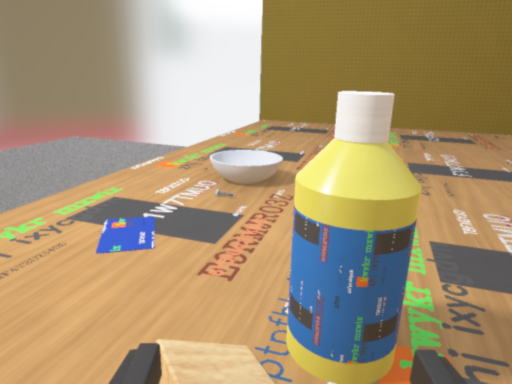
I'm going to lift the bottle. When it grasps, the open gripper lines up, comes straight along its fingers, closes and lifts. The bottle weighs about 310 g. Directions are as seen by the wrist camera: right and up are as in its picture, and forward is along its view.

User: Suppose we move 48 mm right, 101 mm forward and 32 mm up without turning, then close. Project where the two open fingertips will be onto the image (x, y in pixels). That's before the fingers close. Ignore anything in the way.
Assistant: [293, 220] and [421, 223]

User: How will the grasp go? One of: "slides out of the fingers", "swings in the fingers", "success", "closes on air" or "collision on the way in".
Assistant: success

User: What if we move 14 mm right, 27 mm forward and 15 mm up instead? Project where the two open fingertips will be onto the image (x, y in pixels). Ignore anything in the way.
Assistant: [220, 281] and [419, 286]

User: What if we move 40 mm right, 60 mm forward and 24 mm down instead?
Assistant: [285, 353] and [445, 356]

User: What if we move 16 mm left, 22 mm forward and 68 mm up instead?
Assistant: [130, 132] and [336, 137]
